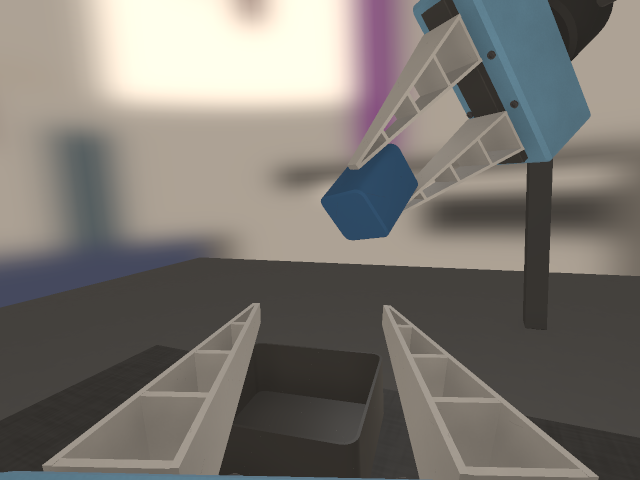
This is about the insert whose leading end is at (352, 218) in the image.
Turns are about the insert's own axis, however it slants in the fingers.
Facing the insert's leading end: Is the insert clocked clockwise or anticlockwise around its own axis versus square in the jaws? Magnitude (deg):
clockwise, 4°
